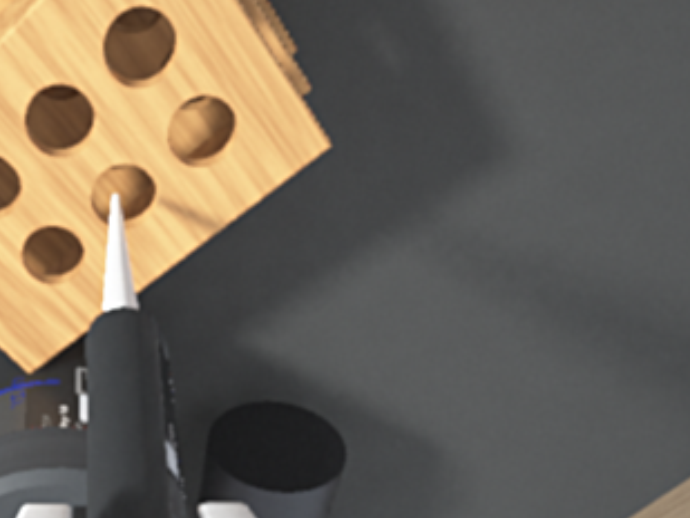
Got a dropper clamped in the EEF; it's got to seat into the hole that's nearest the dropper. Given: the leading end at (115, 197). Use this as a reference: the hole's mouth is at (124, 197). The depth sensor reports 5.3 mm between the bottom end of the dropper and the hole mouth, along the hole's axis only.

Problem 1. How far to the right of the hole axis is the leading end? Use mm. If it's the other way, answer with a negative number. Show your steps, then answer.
Leading end at (115, 197), hole at (124, 197)
Gap along the axis ≈ 5.3 mm
Pushed straight in, it lands at (114, 180)
Its miss has a component of 8.2 px to the left
Scale that way ≈ 6.3 px/mm
Offset = 8.2 / 6.3 = 1.3 mm
Answer: -1.3

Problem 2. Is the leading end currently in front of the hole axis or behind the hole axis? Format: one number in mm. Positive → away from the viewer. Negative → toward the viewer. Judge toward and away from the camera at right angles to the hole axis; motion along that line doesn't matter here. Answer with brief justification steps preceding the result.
Leading end at (115, 197), hole at (124, 197)
Gap along the axis ≈ 5.3 mm
Pushed straight in, it lands at (114, 180)
Its miss has a component of 17.6 px toward the viewer
Scale that way ≈ 6.19 px/mm
Offset = 17.6 / 6.19 = 2.8 mm
Answer: -2.8

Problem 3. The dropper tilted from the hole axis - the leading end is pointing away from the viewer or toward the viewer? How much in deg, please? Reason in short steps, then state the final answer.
If it were straight, the dropper would be seen about 27° from end-on
It's seen about 27° from end-on
Its rear end leans 27 - 27 = 0°
Answer: 0°

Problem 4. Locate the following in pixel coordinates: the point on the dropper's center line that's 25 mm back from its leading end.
(119, 286)

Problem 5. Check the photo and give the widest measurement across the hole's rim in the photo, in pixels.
67

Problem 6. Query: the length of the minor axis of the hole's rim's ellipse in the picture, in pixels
64

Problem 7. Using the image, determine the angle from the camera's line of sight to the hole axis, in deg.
28

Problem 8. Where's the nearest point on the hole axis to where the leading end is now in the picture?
(125, 214)

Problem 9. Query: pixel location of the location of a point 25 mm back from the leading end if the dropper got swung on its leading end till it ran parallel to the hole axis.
(122, 288)
